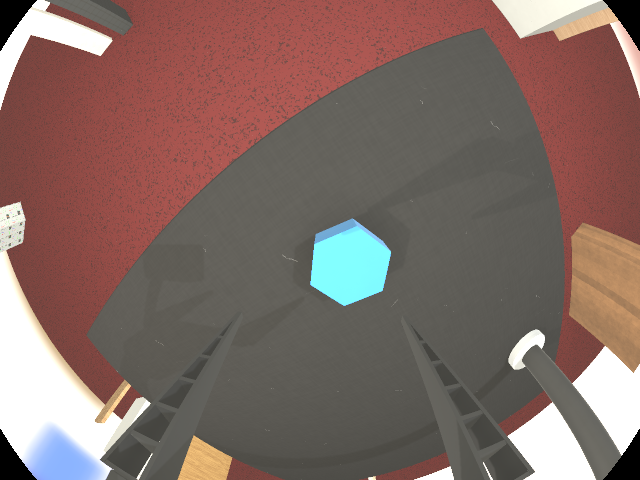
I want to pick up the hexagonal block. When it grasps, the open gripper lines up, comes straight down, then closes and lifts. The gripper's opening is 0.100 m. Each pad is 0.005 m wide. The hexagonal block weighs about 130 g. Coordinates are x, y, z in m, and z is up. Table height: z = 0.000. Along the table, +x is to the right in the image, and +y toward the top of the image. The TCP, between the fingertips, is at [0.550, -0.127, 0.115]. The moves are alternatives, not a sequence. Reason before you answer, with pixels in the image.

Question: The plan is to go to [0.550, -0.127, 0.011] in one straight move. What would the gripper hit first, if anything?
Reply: Path of the gripper's tip: [321, 319] to [323, 257]
Height above the table: 0.115 m to 0.011 m
After 0.082 m, a finger hits the hexagonal block at [376, 265].
Answer: The hexagonal block

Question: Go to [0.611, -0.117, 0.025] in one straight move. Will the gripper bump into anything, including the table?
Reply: Path of the gripper's tip: [321, 319] to [387, 253]
Height above the table: 0.115 m to 0.025 m
After 0.099 m, a finger hits the hexagonal block at [329, 259].
Answer: Yes
